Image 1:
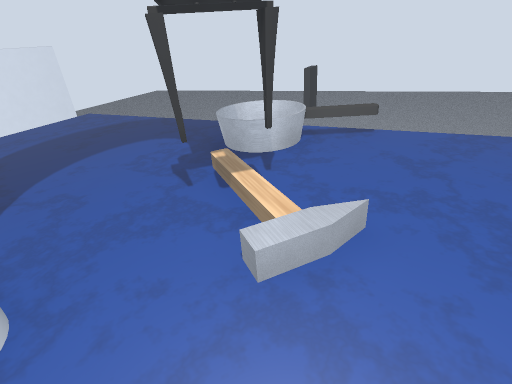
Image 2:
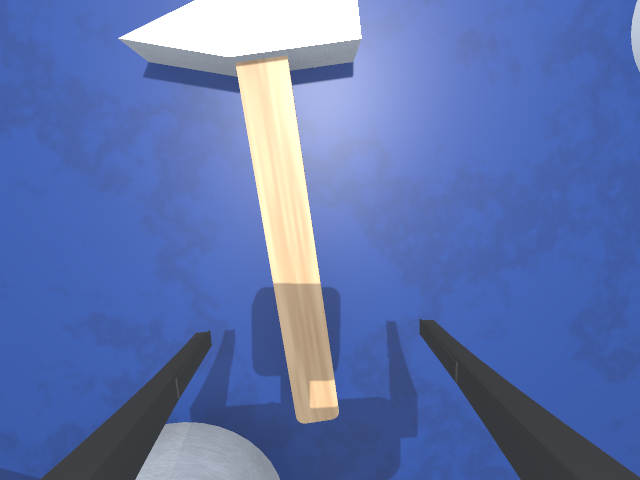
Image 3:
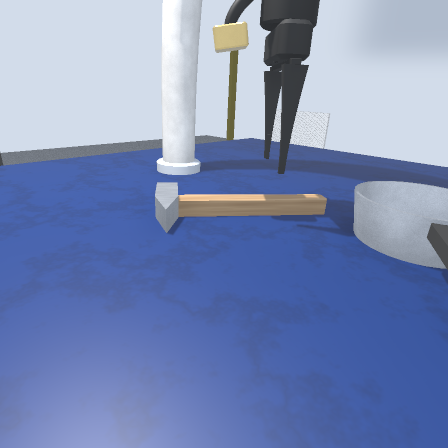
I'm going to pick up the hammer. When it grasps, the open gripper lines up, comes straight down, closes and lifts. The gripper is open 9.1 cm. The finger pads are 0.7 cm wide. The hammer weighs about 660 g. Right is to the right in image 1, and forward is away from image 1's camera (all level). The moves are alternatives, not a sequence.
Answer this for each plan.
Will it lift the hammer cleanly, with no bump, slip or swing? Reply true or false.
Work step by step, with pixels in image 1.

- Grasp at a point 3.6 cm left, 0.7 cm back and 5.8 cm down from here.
Open fingertips: (163, 194) and (239, 178)
Their height above the table: 0.6 cm
Way in: a finger hits the hammer at (239, 168).
Answer: false

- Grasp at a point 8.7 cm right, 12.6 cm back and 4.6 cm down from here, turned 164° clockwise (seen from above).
Open fingertips: (285, 254) and (365, 210)
Their height above the table: 1.8 cm
Way in: a finger hits the hammer at (367, 199).
Answer: false
